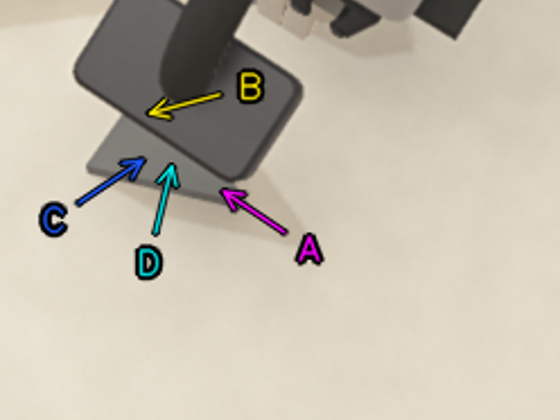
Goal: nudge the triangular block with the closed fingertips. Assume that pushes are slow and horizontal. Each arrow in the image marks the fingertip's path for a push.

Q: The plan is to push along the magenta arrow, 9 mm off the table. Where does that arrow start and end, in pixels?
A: From (284, 232) to (224, 191)

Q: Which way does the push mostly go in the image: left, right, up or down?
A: left

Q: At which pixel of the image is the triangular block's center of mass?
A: (162, 150)

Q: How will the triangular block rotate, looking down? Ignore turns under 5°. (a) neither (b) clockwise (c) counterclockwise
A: a
